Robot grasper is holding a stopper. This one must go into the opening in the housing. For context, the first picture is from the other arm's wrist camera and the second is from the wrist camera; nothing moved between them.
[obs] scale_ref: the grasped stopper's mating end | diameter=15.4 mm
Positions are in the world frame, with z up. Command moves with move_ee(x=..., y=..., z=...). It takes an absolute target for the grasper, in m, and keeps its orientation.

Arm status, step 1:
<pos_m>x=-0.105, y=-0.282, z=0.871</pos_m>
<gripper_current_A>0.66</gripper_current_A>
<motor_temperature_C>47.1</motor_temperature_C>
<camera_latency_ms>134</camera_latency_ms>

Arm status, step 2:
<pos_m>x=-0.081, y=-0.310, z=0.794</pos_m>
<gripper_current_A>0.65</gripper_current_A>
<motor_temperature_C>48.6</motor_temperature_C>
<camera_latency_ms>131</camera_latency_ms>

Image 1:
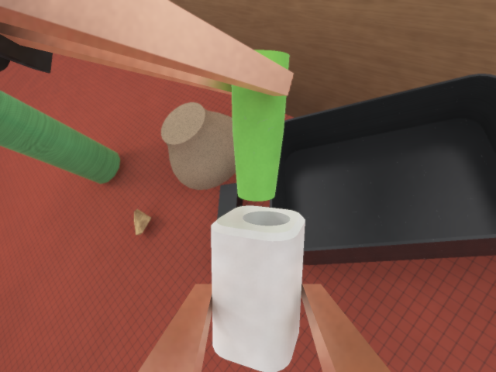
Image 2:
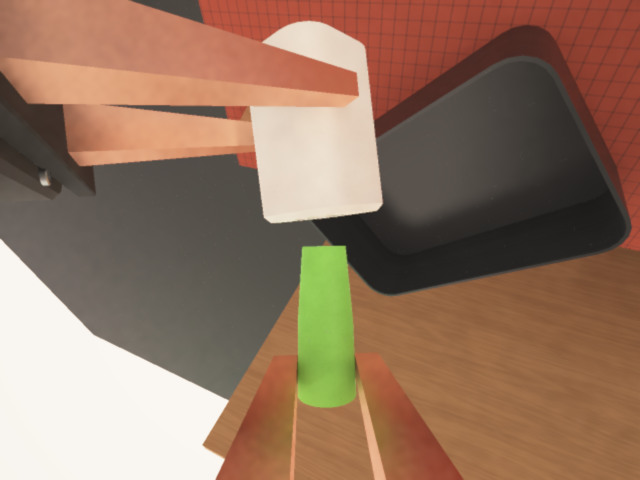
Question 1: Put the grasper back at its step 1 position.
move_ee(x=-0.105, y=-0.282, z=0.871)

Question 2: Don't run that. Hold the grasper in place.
move_ee(x=-0.081, y=-0.310, z=0.794)
